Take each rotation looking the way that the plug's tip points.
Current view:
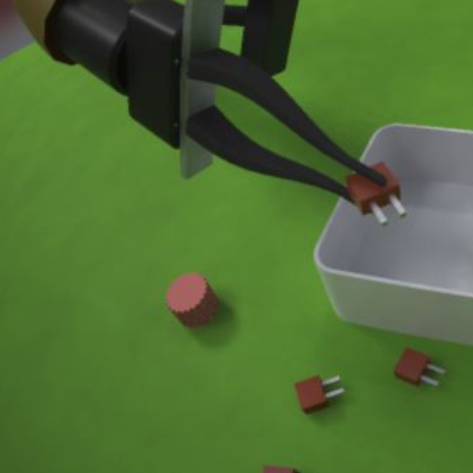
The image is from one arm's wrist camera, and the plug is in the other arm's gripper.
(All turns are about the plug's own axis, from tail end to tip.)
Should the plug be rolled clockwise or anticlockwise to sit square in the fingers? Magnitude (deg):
anticlockwise, 21°

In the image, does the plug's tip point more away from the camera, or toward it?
toward
